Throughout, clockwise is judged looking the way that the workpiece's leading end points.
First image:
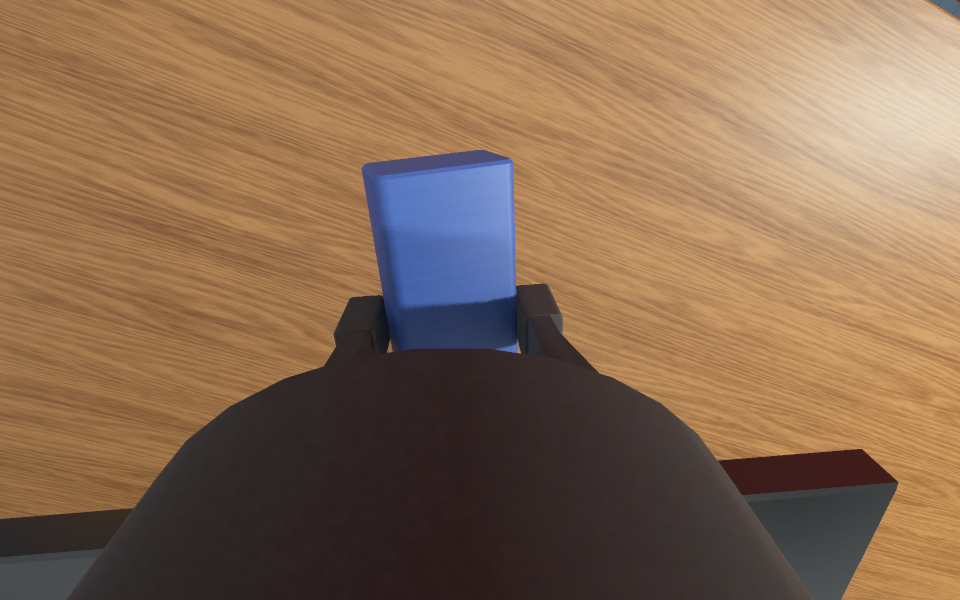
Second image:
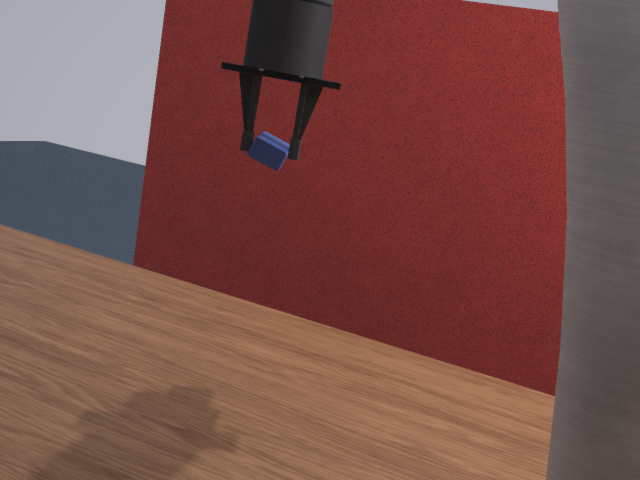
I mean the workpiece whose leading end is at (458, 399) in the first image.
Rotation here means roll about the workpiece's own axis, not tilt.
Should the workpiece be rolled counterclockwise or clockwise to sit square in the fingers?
Clockwise
